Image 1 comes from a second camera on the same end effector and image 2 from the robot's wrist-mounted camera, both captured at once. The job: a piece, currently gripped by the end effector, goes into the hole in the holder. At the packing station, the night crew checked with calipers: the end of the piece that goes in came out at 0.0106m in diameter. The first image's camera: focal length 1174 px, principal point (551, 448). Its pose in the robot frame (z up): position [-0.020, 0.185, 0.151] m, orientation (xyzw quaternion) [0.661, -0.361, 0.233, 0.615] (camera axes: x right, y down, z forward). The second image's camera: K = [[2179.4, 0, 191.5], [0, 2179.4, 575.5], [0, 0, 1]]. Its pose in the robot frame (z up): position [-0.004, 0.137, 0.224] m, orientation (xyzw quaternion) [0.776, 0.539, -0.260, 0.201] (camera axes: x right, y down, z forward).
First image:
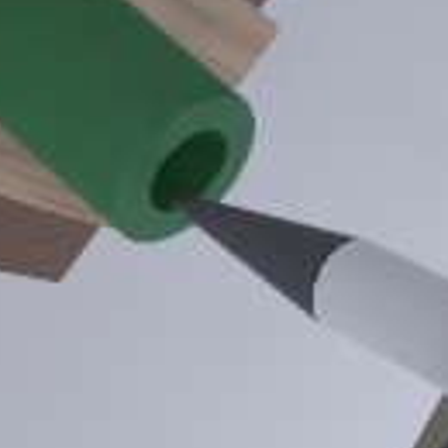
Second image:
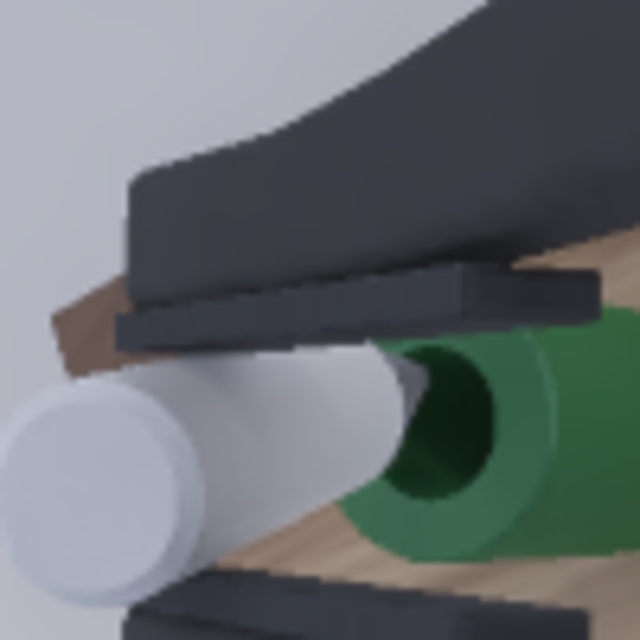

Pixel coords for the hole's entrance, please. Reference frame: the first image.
(189, 171)
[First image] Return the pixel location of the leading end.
(178, 200)
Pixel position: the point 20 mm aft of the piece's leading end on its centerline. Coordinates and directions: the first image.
(295, 259)
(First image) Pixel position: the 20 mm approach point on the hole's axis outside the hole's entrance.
(308, 274)
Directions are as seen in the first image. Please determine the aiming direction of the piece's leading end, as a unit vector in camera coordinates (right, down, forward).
[-0.80, -0.42, 0.42]
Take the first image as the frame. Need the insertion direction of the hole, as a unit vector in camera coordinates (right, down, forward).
[-0.75, -0.64, 0.14]
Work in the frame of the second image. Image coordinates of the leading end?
(414, 378)
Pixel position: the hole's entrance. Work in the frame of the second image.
(429, 423)
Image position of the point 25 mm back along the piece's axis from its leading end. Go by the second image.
(334, 407)
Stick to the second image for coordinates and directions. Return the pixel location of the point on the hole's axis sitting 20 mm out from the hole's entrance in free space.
(280, 416)
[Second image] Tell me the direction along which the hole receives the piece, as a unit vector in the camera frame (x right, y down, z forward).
[0.62, -0.03, 0.78]
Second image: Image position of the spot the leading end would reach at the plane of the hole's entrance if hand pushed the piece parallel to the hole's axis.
(425, 379)
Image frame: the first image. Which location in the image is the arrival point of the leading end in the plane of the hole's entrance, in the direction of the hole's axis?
(169, 192)
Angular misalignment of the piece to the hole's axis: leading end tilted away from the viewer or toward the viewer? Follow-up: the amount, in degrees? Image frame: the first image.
18° away
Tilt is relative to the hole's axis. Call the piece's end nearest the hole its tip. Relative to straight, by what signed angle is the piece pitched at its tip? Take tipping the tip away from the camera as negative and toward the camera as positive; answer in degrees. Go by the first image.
-18°
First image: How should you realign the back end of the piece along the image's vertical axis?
Tilt it down
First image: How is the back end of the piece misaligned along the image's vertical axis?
Tilted up
